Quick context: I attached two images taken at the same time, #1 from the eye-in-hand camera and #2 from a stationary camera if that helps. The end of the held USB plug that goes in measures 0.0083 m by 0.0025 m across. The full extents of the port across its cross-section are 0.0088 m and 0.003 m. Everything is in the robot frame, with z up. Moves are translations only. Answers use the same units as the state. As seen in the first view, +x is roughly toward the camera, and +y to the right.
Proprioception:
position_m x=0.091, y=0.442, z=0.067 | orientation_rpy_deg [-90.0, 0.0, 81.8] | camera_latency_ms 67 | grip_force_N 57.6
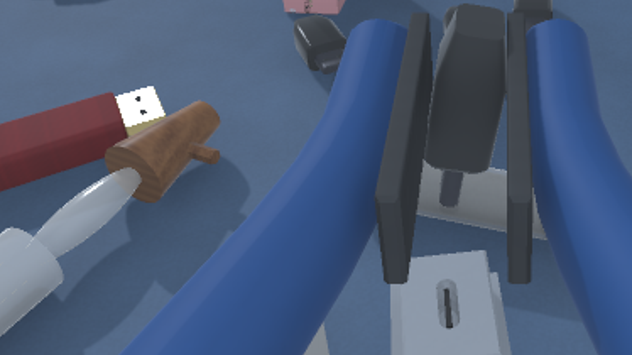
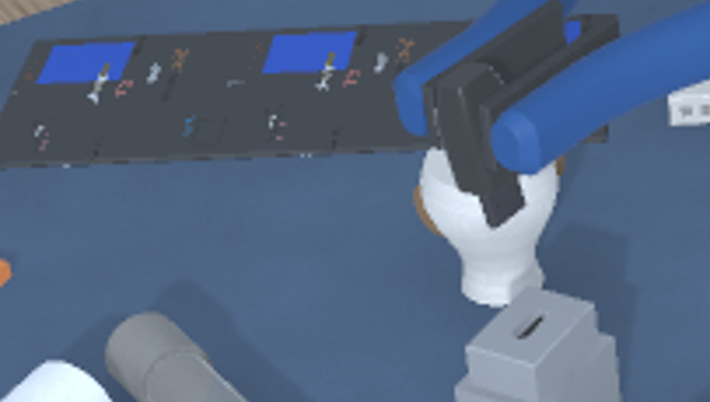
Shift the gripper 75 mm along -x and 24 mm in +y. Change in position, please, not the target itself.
x=-0.075, y=0.024, z=0.000
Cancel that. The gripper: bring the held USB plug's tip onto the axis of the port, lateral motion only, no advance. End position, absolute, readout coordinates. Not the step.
x=0.092, y=0.441, z=0.067
